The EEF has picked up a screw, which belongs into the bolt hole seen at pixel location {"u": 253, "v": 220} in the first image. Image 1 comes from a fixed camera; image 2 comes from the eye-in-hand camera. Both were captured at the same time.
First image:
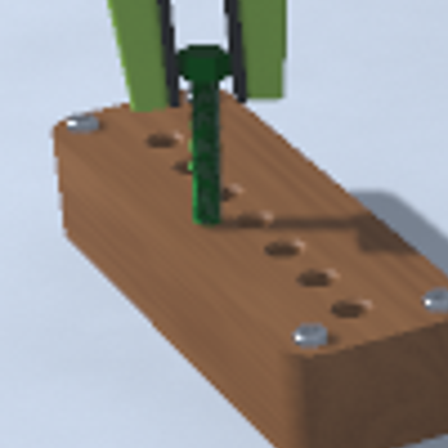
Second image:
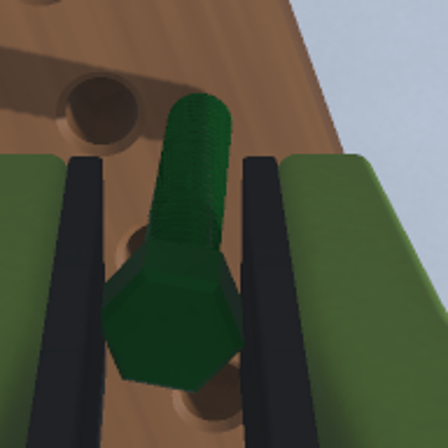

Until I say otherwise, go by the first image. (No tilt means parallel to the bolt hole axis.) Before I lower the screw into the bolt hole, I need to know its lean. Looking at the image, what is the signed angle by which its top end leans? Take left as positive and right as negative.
-4°

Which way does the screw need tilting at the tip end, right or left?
Right

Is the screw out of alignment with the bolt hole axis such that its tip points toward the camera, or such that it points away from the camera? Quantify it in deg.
Toward, 4°

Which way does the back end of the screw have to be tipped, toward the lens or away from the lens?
Toward the lens
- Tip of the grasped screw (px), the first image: (207, 221)
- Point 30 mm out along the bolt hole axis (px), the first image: (237, 50)
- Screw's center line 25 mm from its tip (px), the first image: (204, 75)
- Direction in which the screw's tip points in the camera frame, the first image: [-0.06, 0.91, 0.41]
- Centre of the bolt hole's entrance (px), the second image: (100, 114)
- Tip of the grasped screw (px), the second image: (200, 121)
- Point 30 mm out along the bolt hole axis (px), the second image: (79, 302)
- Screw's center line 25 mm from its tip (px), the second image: (174, 298)
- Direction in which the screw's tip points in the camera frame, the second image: [0.08, -0.37, 0.92]
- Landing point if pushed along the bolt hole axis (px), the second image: (200, 119)
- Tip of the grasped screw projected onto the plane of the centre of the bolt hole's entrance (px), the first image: (208, 223)
